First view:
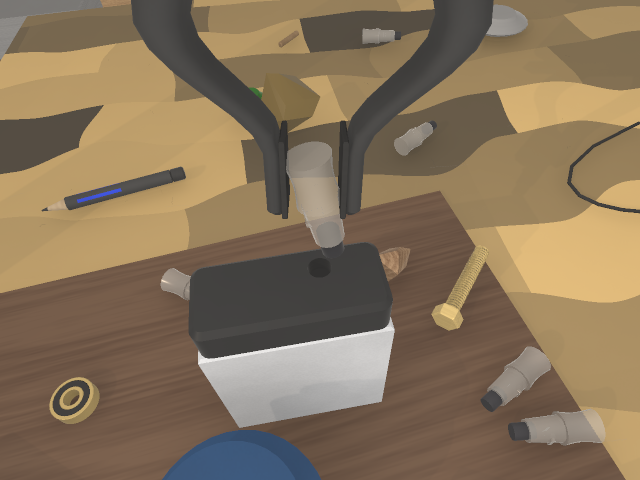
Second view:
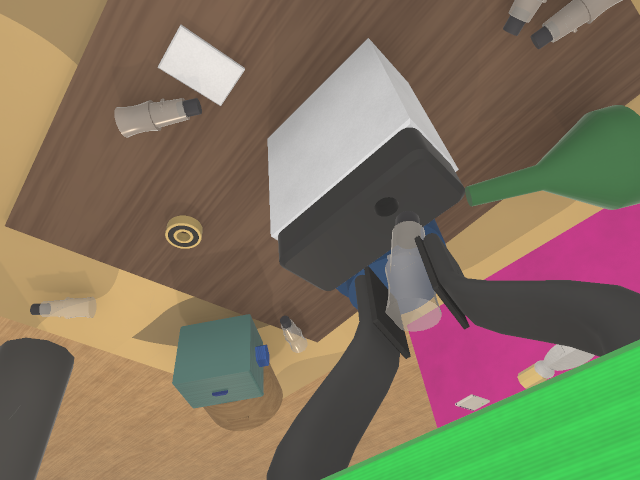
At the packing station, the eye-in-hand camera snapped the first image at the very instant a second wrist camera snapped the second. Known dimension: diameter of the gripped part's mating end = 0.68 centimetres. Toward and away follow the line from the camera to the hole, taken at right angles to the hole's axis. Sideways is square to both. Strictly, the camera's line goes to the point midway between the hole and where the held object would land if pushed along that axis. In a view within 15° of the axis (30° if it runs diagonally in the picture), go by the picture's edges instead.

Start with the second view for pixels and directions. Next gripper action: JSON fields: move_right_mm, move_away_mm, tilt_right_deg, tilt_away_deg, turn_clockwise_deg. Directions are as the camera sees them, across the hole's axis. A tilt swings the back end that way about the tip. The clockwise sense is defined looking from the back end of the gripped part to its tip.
{"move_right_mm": -4.6, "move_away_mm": 0.9, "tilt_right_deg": 11, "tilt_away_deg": 5, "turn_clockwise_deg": 0}
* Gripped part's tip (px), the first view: [333, 250]
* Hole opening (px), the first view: [319, 267]
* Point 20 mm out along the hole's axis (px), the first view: [316, 226]
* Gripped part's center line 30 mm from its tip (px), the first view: [310, 169]
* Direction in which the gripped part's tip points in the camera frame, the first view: [0.22, 0.71, 0.67]
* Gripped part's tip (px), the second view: [407, 219]
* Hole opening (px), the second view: [386, 207]
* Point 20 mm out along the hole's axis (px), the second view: [402, 253]
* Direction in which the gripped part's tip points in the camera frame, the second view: [0.11, -0.69, 0.72]
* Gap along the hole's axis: 9.1 mm
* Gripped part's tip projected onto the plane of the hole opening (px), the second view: [400, 199]
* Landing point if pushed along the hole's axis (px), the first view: [334, 267]
